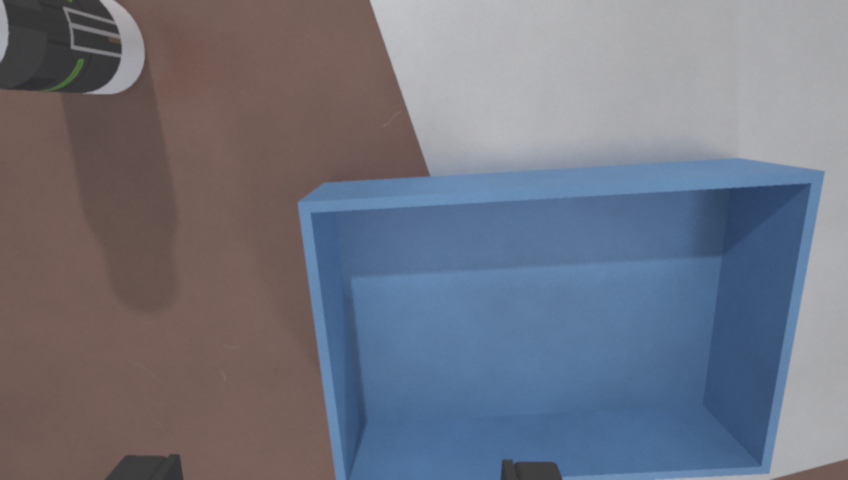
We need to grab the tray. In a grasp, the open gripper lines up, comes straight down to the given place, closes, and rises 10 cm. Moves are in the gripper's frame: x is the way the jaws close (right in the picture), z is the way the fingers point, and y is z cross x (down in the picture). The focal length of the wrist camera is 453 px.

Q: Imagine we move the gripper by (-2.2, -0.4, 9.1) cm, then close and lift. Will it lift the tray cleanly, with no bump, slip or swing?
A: Yes.

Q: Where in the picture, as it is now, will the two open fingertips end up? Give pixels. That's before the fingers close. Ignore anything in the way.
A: (239, 298) and (412, 301)

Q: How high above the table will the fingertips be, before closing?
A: 2.7 cm
